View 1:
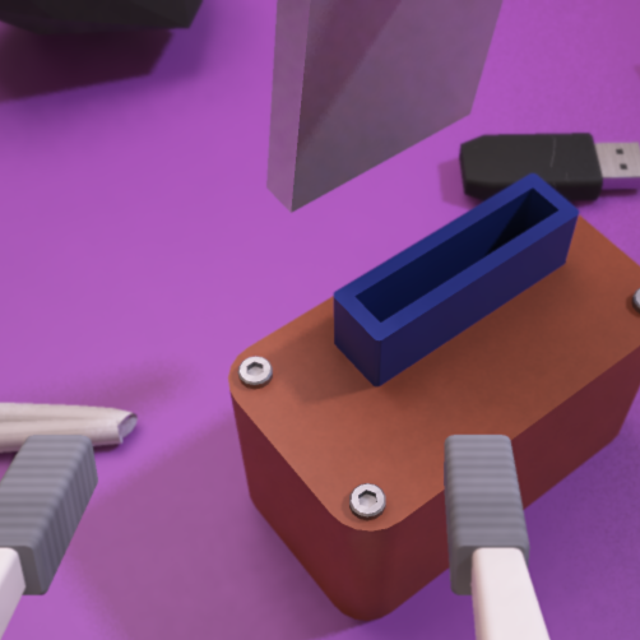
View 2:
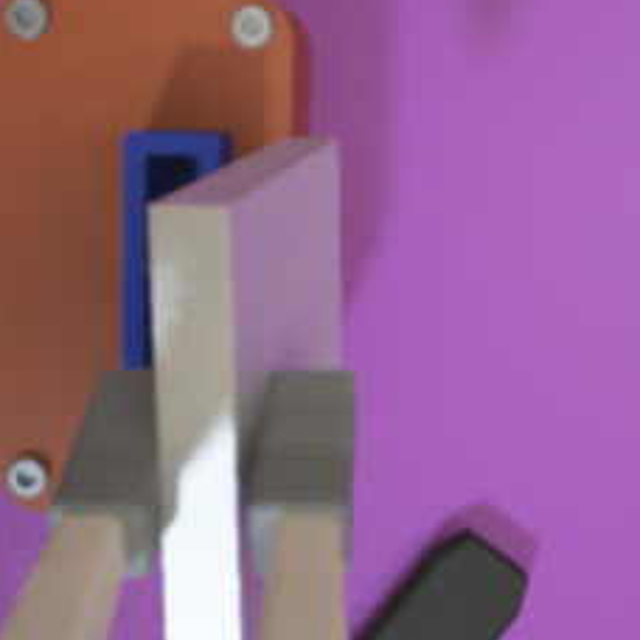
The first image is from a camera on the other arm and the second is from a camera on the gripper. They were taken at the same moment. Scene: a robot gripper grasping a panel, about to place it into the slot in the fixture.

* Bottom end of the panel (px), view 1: (372, 150)
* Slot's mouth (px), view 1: (460, 251)
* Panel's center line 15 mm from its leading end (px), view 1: (385, 81)
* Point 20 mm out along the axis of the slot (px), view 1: (472, 165)
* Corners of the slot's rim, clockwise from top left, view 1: (354, 296), (532, 187), (559, 210), (380, 322)
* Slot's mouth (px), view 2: (169, 308)
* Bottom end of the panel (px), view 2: (315, 299)
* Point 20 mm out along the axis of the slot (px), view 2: (138, 337)
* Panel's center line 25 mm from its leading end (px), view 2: (275, 351)
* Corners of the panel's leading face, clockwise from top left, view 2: (286, 137), (338, 137), (342, 454), (293, 452)
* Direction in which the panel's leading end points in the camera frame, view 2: [0.10, -0.20, 0.97]
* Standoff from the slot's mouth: 10 mm
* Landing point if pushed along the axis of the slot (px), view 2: (320, 287)
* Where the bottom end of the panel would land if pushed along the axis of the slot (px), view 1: (371, 192)
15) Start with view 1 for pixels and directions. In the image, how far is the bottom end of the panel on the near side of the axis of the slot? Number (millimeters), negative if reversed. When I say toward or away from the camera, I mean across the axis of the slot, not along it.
-12
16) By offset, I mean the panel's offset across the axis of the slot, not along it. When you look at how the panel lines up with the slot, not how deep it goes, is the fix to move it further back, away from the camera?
No
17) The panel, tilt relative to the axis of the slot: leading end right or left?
Left
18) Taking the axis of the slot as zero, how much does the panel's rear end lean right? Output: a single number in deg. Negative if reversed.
6
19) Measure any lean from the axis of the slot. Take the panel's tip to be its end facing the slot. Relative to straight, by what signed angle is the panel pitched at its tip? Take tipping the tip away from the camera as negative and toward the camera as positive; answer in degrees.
-2°
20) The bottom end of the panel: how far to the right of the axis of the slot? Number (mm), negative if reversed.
-16
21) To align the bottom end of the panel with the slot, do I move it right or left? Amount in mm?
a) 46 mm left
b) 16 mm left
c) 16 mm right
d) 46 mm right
c
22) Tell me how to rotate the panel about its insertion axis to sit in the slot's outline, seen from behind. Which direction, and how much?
Clockwise, 2 degrees
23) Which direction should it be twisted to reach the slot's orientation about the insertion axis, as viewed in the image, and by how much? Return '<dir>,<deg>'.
clockwise,2
